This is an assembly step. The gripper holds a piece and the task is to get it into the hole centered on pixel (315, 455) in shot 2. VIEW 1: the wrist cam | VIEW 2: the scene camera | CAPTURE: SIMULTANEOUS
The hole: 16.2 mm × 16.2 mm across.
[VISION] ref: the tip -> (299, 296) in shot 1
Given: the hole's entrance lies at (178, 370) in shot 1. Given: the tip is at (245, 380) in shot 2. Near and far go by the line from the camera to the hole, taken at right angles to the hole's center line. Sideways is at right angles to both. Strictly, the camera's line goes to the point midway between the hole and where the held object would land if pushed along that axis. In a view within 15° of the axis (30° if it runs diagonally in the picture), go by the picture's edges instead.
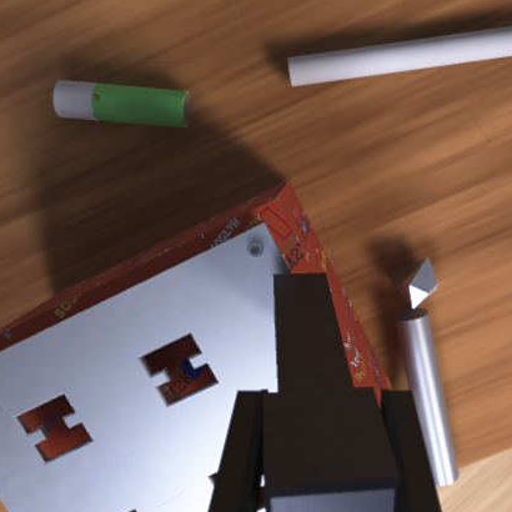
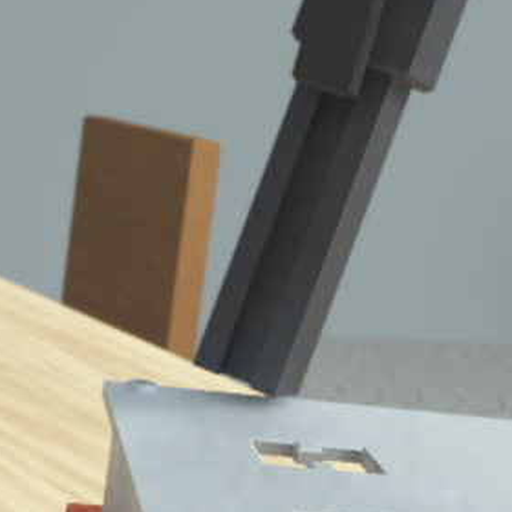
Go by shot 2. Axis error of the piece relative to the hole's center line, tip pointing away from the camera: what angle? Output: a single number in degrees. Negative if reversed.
-3

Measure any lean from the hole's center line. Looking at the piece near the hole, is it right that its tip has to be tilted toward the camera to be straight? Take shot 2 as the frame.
No

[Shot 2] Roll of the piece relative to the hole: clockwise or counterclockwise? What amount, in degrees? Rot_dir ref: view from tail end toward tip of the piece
26 degrees clockwise

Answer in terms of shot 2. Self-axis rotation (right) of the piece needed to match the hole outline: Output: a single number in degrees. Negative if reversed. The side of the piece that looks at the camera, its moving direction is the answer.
26

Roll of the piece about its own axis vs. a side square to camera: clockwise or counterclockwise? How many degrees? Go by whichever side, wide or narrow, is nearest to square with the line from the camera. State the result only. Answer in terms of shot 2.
16 degrees clockwise

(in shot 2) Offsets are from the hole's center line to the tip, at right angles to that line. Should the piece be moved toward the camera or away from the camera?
toward the camera

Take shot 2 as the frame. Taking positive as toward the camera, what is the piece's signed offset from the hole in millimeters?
-39.7 mm

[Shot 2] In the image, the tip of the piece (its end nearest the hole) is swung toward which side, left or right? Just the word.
left

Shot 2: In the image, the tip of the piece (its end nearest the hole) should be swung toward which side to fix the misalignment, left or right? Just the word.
right
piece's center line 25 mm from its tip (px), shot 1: (306, 347)
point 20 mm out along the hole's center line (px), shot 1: (158, 403)
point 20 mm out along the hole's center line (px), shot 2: (335, 313)
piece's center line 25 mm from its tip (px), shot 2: (300, 233)
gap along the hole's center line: 2.3 mm
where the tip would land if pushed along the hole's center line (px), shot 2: (244, 394)
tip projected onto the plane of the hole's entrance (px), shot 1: (300, 294)
